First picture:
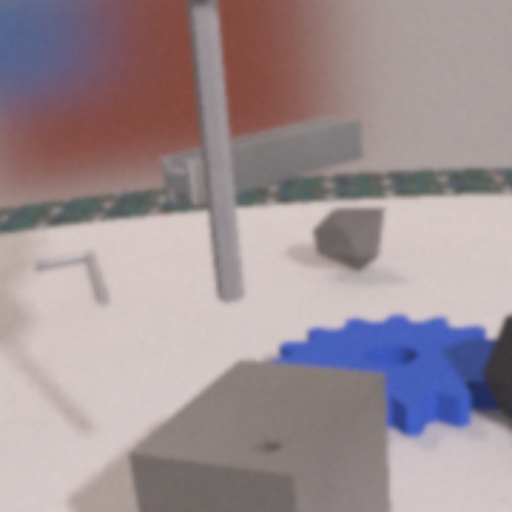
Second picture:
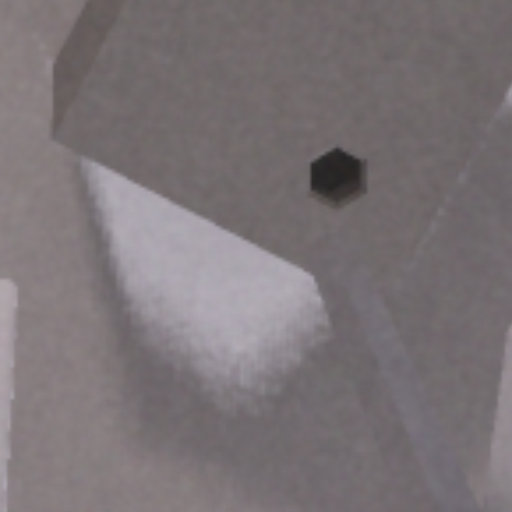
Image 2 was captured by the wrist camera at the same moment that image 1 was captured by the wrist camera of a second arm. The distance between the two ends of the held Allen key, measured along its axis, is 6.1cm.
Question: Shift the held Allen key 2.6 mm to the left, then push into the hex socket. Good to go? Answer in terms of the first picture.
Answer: No. That move goes the wrong way. Twist the held Allen key 23 deg clockwise, as seen from its tail end. Shift the held Allen key 2.6 mm to the right. Then guide it straight in.
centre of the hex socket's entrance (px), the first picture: x=265, y=445
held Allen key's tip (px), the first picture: x=231, y=298
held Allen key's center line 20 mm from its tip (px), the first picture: x=216, y=158
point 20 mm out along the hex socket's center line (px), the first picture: x=252, y=319
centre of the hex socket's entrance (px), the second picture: x=336, y=176
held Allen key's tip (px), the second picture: x=334, y=257
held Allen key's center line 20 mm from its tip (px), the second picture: x=370, y=343
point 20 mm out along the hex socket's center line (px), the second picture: x=368, y=242
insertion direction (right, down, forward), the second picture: [0.02, -0.28, 0.96]
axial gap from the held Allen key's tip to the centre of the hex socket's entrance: 23.4 mm
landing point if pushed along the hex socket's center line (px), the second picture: x=301, y=178
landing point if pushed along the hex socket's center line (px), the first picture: x=248, y=448
